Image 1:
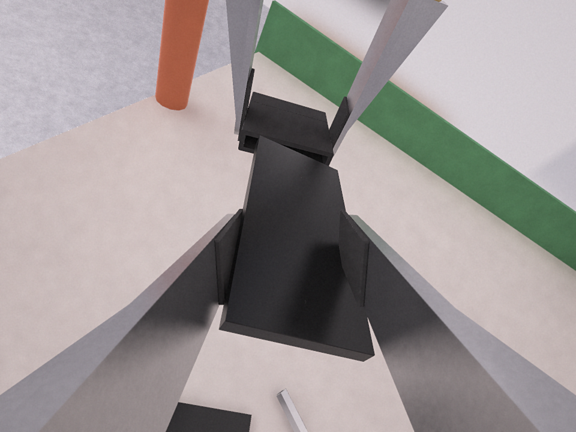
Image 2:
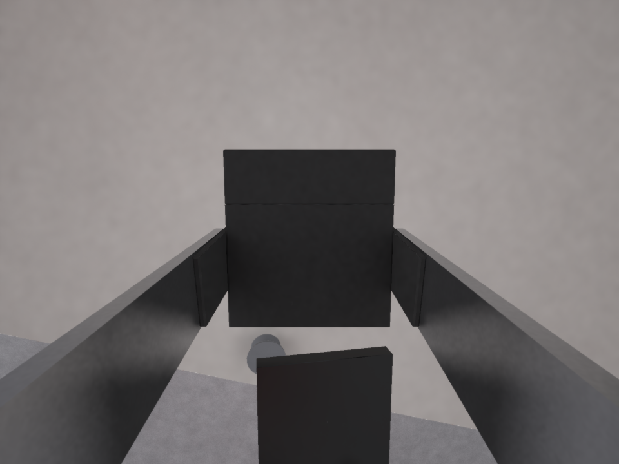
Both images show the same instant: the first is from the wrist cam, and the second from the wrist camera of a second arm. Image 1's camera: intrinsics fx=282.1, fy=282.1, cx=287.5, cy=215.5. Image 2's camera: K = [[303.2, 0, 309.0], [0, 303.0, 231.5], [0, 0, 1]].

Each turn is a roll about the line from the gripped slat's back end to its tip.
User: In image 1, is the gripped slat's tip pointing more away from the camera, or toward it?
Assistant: away

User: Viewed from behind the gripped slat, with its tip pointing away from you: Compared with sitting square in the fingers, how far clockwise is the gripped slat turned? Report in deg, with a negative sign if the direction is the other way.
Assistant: 26
